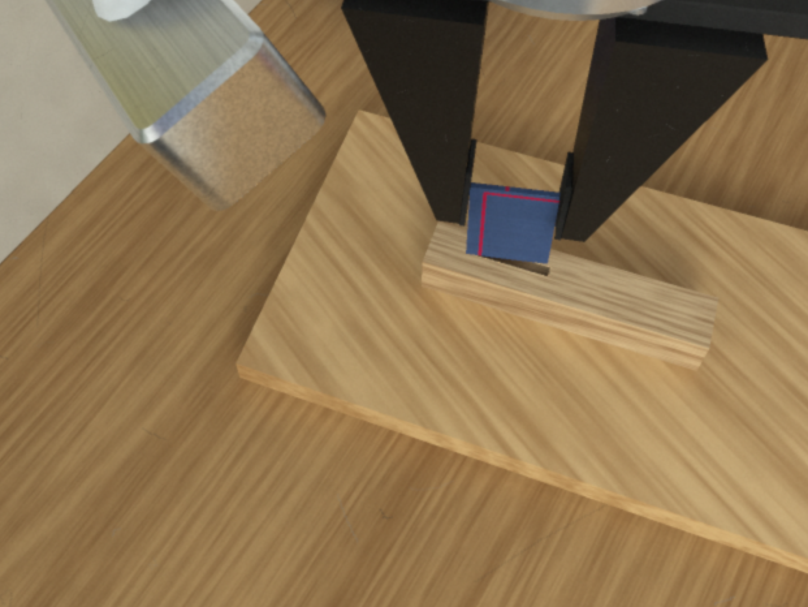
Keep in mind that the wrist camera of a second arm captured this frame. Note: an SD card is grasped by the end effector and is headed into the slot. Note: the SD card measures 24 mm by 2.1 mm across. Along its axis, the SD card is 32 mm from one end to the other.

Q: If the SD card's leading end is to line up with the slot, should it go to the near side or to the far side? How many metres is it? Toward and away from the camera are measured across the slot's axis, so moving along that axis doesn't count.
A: 0.005 m to the far side
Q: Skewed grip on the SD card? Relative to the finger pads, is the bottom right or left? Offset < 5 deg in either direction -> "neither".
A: neither
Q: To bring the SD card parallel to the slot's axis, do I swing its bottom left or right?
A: Left
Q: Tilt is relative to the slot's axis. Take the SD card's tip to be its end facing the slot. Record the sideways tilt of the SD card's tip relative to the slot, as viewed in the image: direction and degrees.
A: Right, 1.7°
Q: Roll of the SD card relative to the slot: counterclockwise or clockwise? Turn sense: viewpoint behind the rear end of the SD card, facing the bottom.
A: Counterclockwise
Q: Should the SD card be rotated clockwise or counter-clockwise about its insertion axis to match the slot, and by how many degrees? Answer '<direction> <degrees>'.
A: clockwise 10.1
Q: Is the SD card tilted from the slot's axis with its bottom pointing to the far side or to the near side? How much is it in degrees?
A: 1.8 deg to the near side
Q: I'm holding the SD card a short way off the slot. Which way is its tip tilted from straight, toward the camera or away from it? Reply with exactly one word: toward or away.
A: toward
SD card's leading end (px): (506, 256)
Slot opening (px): (508, 259)
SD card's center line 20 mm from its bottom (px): (511, 216)
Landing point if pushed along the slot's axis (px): (503, 272)
